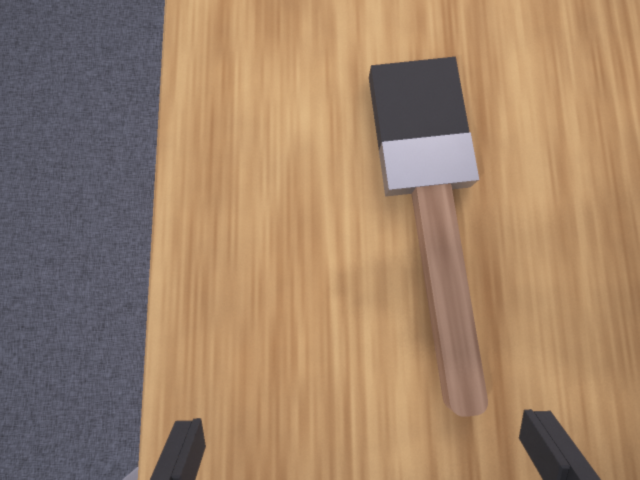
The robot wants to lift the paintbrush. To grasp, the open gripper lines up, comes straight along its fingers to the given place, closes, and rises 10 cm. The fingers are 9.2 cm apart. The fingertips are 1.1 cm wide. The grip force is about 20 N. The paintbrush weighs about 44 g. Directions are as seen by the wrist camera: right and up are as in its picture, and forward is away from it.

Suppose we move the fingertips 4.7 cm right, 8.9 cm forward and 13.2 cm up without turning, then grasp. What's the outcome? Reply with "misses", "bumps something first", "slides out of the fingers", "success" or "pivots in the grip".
misses

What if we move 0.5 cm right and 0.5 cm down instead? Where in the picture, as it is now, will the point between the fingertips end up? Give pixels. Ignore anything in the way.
[378, 446]

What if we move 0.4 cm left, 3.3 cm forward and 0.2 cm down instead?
[342, 393]

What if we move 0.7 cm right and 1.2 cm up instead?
[387, 386]

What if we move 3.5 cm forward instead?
[352, 384]

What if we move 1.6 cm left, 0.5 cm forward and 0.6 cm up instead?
[307, 399]

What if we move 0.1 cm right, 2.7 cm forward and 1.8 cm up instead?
[357, 343]

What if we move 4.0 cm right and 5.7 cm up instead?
[499, 231]
